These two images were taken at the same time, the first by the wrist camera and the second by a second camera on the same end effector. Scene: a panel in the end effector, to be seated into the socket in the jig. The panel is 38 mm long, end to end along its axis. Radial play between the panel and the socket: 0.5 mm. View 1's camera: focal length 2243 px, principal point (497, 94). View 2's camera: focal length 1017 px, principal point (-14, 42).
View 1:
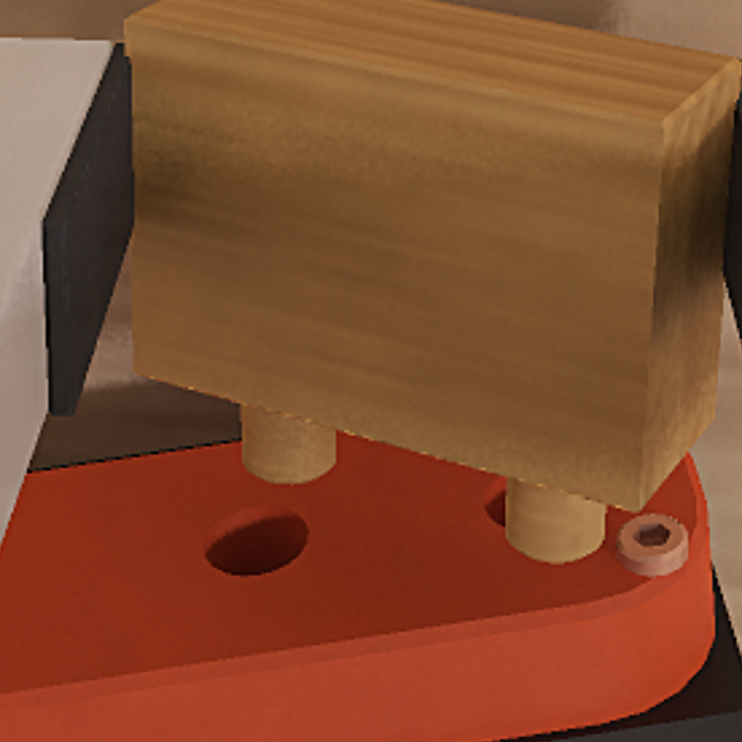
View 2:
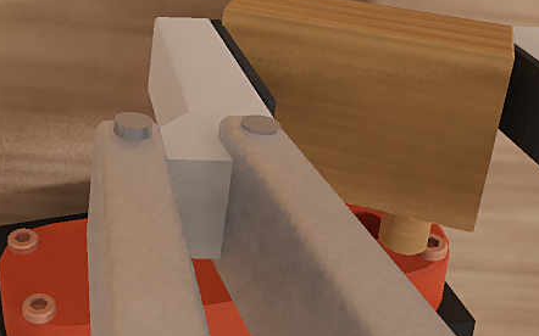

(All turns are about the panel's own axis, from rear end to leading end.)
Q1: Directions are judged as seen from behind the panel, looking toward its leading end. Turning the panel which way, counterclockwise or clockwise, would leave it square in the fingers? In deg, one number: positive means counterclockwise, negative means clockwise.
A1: 26.6
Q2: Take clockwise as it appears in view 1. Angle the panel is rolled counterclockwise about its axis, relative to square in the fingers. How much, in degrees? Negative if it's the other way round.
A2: -26.6
